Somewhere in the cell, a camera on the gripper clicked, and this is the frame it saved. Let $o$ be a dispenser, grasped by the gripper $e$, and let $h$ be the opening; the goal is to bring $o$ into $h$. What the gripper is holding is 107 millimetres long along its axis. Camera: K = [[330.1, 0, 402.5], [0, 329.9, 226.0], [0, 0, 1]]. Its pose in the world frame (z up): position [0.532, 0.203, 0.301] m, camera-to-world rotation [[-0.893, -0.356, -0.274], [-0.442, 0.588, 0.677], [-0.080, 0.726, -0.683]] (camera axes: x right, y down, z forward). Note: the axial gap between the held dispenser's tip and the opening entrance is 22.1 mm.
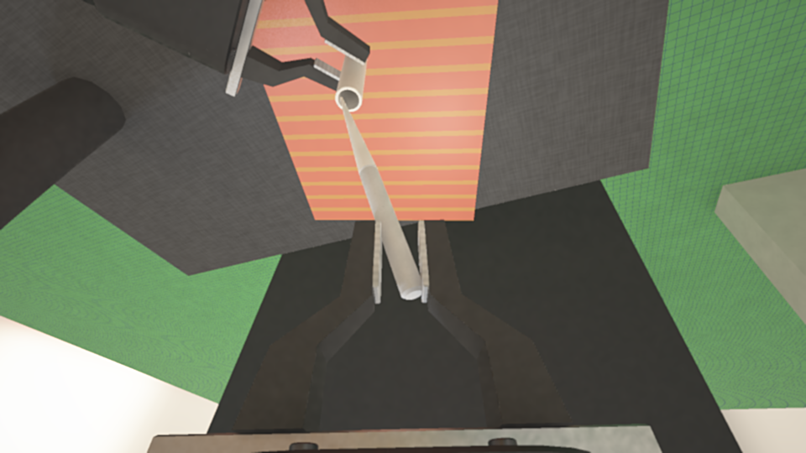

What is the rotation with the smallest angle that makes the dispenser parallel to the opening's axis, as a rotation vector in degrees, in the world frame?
[-3, 18, 0]
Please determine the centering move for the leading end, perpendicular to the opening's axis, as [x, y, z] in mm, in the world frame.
[-5.5, 11.1, -0.5]
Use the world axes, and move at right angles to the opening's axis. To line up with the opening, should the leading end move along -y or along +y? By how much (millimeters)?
+y, 11 mm
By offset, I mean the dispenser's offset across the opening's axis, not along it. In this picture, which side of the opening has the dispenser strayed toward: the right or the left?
It has strayed toward the left.
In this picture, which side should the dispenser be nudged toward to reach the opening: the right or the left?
It should be nudged toward the right.
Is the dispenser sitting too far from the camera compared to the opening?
No
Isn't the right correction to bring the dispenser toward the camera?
No
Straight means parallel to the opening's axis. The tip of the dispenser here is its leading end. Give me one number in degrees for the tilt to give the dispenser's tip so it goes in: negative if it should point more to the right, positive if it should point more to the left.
-18.0°
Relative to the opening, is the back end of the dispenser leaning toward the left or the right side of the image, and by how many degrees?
Toward the right side, 18.0 degrees
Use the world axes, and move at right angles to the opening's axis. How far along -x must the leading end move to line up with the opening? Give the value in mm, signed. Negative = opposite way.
6
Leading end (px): (341, 98)
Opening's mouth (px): (348, 99)
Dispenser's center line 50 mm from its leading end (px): (367, 168)
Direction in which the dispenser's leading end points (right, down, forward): [-0.31, -0.77, 0.55]
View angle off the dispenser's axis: 33.4°
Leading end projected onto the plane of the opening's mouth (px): (345, 77)
